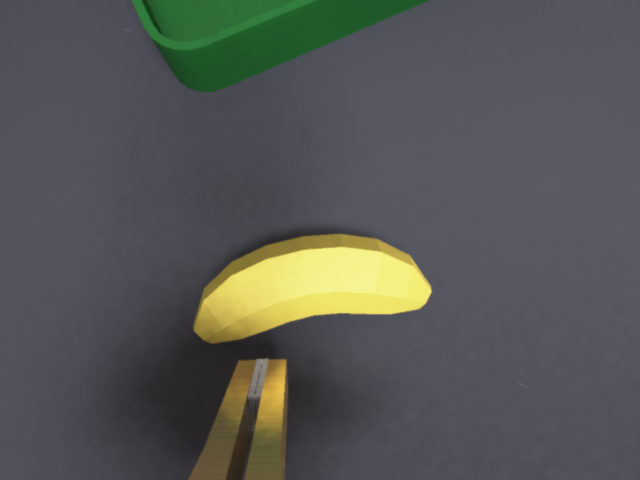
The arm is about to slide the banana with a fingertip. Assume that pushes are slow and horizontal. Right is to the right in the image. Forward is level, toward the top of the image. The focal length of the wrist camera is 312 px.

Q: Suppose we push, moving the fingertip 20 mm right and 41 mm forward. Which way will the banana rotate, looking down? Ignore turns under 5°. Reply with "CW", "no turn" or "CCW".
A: CW

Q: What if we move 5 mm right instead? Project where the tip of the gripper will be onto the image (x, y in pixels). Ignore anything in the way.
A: (276, 373)

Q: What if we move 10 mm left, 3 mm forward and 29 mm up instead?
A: (213, 384)

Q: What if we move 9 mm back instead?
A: (263, 399)

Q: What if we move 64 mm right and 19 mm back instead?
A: (433, 427)
